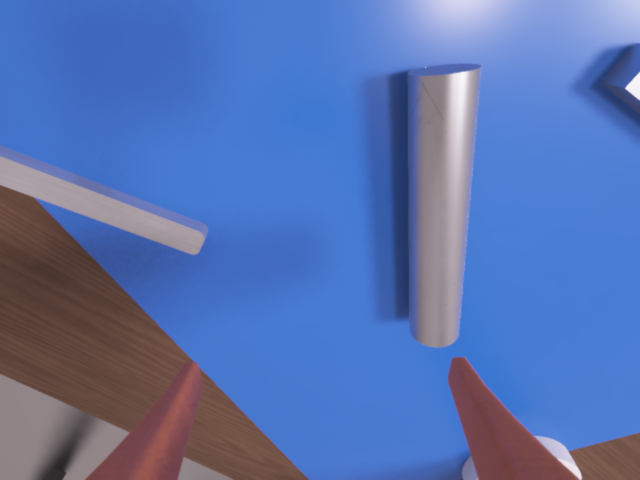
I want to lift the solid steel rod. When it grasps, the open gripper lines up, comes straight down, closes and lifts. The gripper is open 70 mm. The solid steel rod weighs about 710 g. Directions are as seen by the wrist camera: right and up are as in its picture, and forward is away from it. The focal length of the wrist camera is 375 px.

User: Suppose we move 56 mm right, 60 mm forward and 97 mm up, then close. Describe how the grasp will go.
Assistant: It swings in the fingers, since they grip too far from its center of mass.

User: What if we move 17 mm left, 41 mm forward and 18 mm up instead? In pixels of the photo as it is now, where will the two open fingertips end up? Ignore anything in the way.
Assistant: [191, 290] and [370, 287]

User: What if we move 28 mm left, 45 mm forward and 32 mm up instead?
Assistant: [165, 254] and [339, 250]

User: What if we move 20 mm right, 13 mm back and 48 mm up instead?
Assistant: [265, 196] and [549, 190]

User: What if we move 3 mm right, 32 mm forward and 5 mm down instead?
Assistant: [236, 357] and [428, 353]
